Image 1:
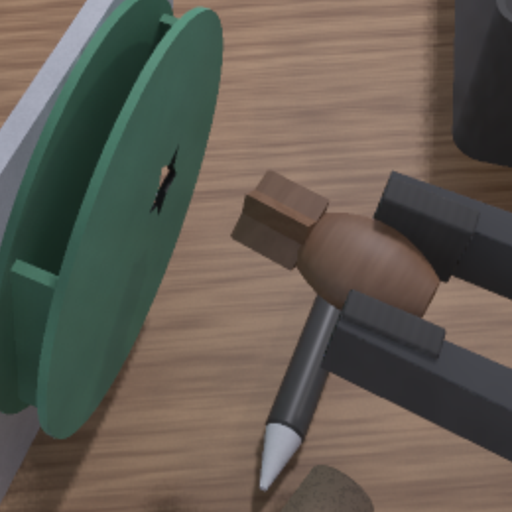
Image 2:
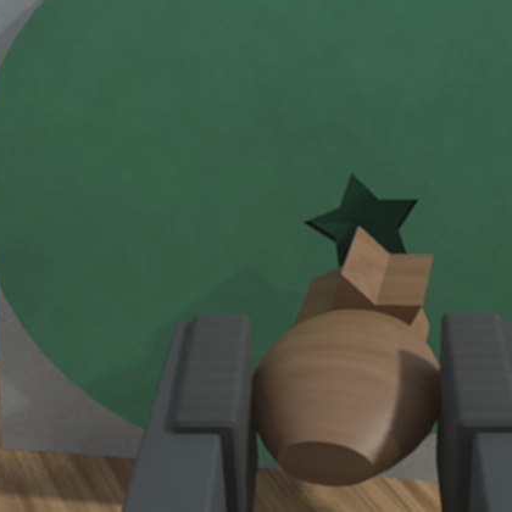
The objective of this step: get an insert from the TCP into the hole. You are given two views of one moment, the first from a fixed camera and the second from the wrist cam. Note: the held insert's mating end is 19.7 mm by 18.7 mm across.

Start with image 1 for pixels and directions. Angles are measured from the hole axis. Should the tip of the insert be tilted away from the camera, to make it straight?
No

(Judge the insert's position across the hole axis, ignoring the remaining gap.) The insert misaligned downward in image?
No

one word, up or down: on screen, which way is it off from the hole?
up

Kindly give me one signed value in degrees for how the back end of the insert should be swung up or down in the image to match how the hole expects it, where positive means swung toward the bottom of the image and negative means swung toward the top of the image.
-7.4°

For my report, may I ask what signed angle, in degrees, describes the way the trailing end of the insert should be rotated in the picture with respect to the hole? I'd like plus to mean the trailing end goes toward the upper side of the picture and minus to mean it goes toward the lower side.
+7.4°

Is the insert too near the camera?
Yes

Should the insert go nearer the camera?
No

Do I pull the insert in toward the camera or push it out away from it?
Push it out away from the camera, 0.6 mm.
